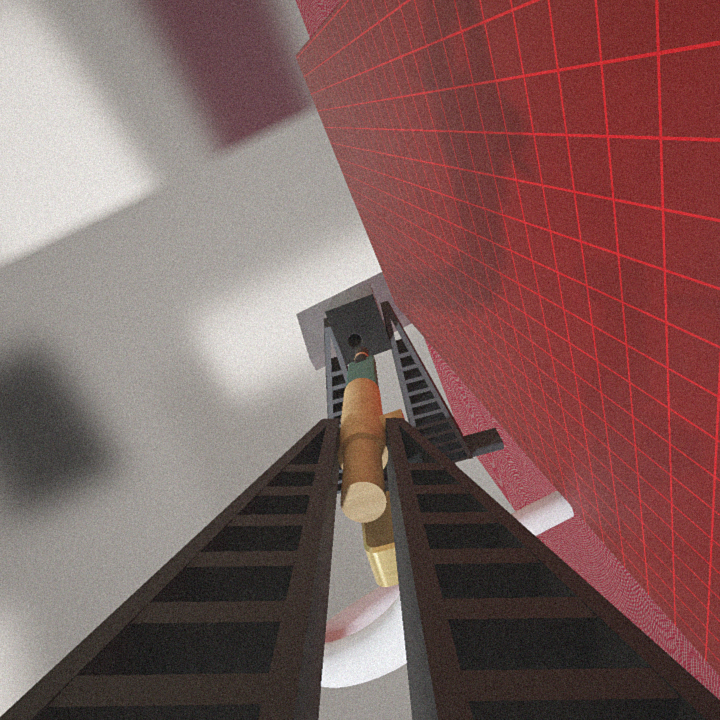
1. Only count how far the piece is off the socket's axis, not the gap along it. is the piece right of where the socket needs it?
yes

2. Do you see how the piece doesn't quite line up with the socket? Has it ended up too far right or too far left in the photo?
It's ended up too far right.
